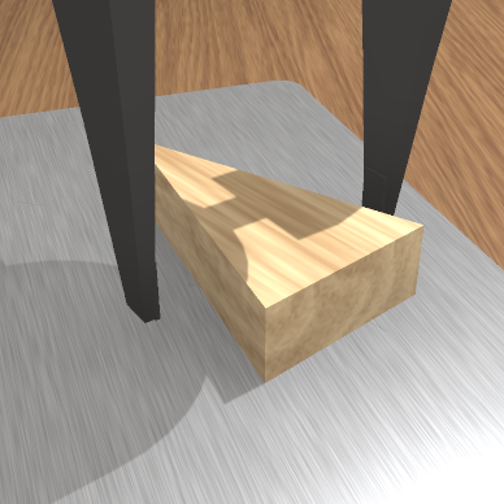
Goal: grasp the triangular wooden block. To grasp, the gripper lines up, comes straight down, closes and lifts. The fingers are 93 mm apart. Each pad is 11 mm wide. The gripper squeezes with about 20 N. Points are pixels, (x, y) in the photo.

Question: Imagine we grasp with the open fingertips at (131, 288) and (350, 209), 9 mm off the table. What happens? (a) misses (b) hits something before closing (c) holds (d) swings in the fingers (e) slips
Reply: c
